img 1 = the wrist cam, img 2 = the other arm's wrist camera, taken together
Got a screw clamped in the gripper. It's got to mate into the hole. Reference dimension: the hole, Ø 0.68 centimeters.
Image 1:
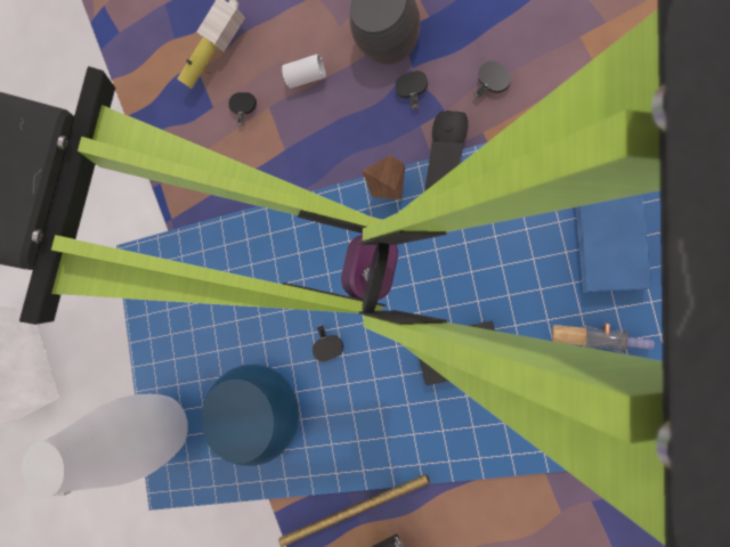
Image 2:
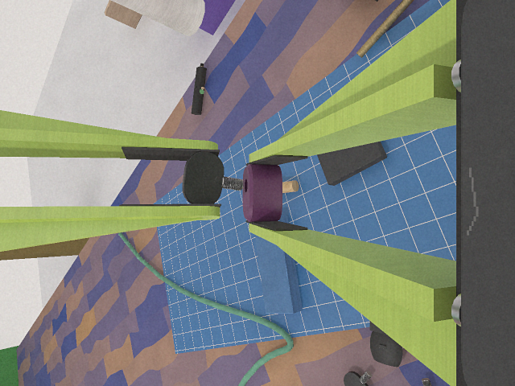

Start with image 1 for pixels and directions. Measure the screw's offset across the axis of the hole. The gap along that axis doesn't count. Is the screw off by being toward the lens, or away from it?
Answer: Toward the lens, 2 mm.

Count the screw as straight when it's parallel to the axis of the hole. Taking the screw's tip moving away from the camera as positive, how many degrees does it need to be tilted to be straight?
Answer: -13.0°

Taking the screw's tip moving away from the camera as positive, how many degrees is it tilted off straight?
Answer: 13.0°

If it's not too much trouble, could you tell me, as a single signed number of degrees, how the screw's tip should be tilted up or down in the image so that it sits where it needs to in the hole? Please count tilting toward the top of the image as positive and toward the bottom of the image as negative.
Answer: -4.5°

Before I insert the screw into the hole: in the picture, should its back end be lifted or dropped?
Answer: Lifted

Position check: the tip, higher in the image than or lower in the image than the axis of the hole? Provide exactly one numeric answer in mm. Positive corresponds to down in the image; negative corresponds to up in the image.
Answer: 0
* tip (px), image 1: (370, 273)
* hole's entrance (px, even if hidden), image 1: (372, 274)
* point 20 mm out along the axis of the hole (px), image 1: (389, 274)
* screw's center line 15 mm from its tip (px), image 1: (374, 277)
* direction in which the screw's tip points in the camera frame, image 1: [-0.07, -0.07, 0.99]
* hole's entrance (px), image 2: (246, 185)
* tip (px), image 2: (241, 185)
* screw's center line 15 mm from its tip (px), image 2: (212, 180)
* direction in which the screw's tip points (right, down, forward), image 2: [0.89, 0.13, 0.43]
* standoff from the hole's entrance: 3 mm
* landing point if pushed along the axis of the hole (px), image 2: (246, 185)
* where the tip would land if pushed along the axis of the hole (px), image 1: (368, 274)

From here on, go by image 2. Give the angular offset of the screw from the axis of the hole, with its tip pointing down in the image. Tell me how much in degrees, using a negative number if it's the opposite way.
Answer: +7.9
